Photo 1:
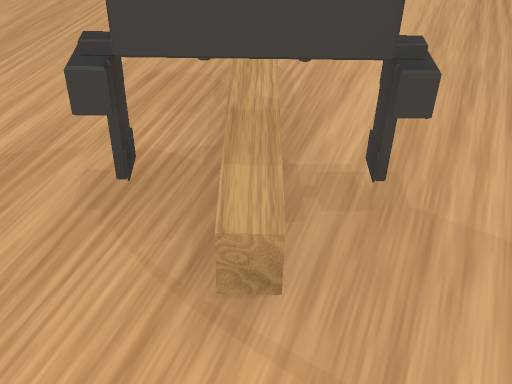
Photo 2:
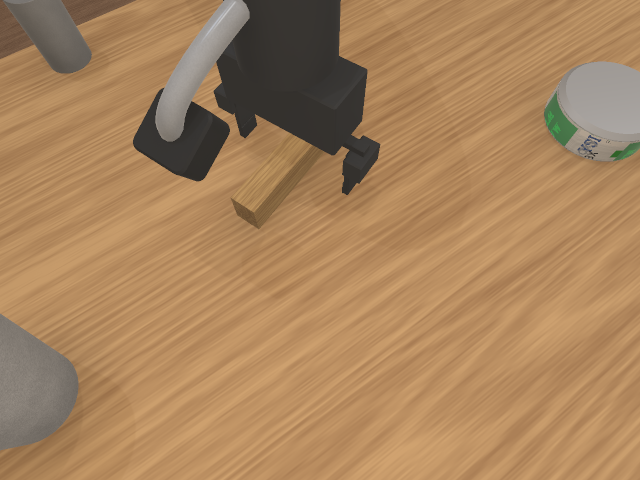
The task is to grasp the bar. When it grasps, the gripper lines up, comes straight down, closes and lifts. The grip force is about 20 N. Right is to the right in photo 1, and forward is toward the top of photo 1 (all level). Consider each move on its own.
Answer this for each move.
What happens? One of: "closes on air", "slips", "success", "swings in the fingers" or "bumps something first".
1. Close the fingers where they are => success
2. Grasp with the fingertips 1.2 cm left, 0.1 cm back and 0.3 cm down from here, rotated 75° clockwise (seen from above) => bumps something first
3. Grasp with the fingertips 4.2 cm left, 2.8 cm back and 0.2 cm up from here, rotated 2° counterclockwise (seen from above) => bumps something first
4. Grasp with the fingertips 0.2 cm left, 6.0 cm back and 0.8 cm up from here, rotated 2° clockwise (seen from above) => success
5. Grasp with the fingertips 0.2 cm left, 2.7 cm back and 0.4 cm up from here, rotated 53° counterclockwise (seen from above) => success
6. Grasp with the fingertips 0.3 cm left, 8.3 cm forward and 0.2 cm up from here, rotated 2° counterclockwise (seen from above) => closes on air
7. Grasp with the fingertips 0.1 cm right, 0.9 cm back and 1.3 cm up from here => success
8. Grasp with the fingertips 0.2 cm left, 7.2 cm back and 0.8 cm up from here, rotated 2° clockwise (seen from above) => closes on air
